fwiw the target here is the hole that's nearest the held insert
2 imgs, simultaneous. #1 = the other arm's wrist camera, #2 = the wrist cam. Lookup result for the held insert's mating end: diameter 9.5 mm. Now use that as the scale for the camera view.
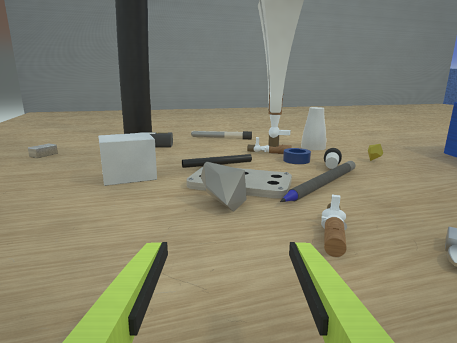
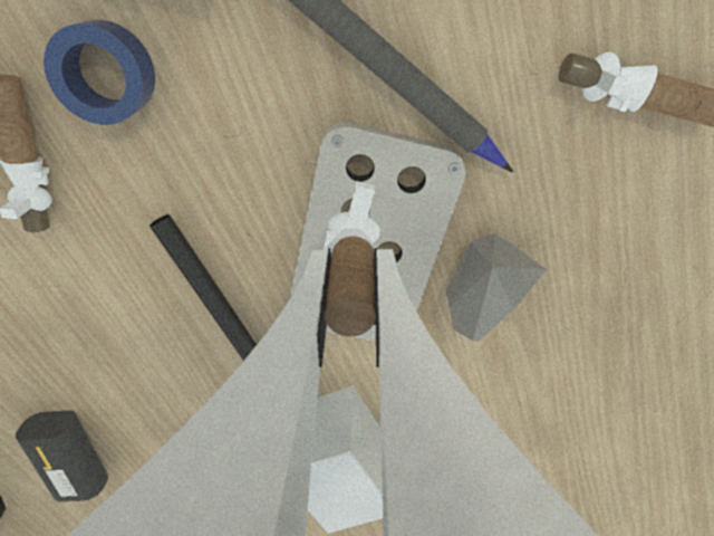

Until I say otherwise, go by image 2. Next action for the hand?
Shift the held insert 1 mm right and 4 mm toward the camera. Then slide it straight in.
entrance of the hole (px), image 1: [276, 176]
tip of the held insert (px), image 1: [273, 145]
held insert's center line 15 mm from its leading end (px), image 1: [274, 129]
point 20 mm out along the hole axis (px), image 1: [277, 155]
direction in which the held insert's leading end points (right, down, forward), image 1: [-0.01, 0.96, 0.29]
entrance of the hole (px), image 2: [360, 168]
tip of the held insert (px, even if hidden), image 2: [355, 211]
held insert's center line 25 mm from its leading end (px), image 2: [353, 248]
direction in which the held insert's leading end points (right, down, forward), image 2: [0.02, -0.52, 0.86]
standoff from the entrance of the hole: 29 mm
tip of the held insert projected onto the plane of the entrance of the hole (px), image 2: [356, 178]
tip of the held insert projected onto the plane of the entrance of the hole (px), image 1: [272, 175]
